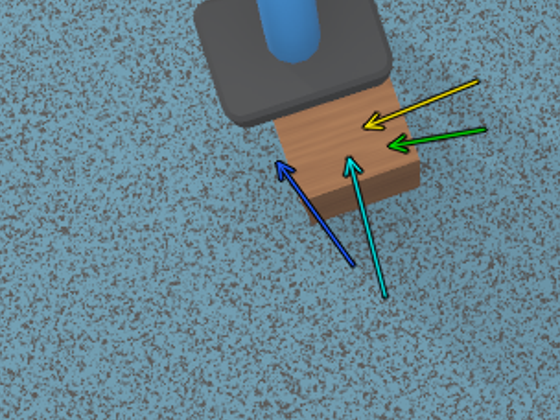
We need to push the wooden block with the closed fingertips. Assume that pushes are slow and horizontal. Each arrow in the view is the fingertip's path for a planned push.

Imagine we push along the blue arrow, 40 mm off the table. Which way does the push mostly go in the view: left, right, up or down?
up

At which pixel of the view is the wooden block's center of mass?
(345, 142)

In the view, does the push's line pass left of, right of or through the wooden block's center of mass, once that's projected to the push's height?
Left of it

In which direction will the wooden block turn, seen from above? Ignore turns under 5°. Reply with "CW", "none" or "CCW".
CW
